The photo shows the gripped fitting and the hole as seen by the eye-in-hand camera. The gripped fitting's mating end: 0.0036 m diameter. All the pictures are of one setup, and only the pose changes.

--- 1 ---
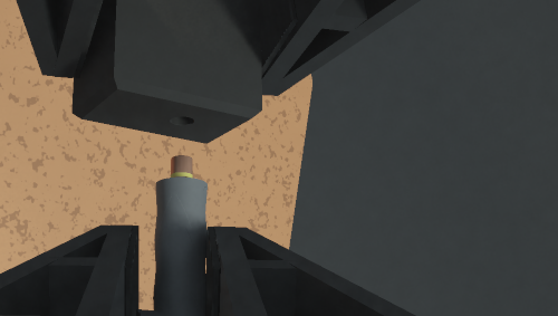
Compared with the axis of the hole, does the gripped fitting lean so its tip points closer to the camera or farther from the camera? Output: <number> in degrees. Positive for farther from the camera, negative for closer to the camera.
0

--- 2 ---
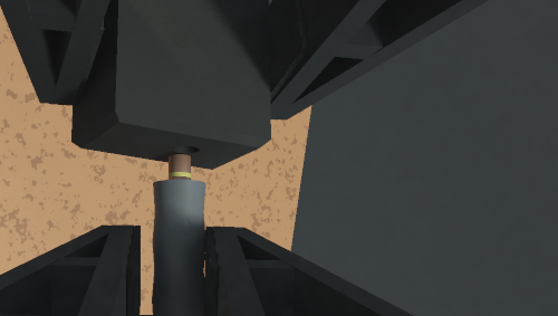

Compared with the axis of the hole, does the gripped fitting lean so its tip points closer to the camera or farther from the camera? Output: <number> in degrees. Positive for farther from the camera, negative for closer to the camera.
-6

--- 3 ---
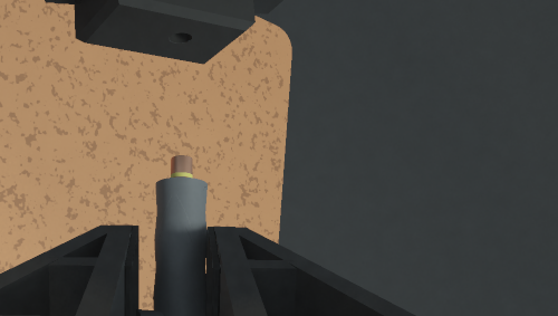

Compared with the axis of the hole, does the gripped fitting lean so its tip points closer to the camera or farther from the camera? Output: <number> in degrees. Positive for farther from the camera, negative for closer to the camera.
0

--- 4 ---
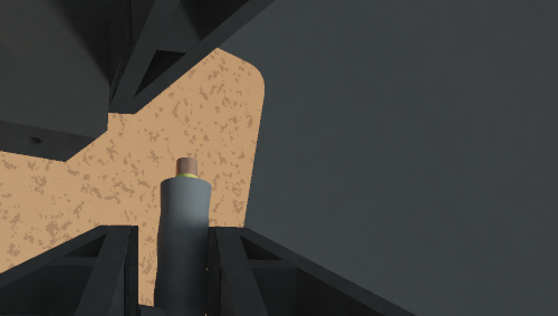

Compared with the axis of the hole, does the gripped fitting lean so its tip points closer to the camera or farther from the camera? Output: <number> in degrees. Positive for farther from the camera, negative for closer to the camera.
5
